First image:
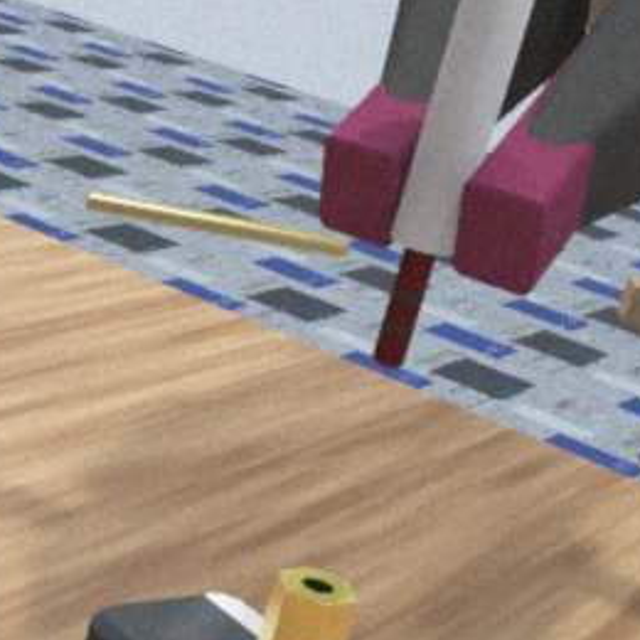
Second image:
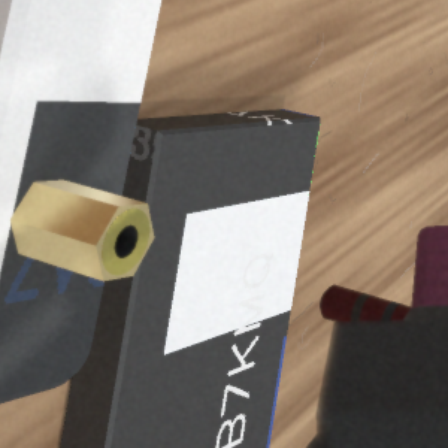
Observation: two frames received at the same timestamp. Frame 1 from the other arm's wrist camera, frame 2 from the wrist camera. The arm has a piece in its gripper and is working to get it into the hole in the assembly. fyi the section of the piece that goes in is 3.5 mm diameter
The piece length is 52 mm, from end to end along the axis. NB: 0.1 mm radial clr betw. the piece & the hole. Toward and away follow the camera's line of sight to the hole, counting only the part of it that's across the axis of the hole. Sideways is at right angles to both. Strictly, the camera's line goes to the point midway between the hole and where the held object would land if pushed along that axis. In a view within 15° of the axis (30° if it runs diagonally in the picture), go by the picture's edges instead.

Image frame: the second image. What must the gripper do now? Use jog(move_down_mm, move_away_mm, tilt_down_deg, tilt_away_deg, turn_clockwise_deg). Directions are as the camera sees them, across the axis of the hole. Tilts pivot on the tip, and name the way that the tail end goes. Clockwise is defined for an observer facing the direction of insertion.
jog(0.1, 0.1, 0, 0, 0)
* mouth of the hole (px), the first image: (317, 586)
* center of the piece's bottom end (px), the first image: (386, 364)
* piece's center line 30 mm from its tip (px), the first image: (466, 100)
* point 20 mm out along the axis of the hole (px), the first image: (365, 427)
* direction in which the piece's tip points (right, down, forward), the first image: [-0.20, 0.92, 0.33]
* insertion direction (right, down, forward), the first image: [-0.20, 0.92, 0.33]
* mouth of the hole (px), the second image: (126, 241)
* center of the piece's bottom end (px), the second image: (326, 300)
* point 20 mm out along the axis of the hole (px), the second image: (266, 283)
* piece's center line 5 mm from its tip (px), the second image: (366, 312)
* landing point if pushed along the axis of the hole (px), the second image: (126, 240)
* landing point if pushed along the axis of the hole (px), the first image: (318, 586)
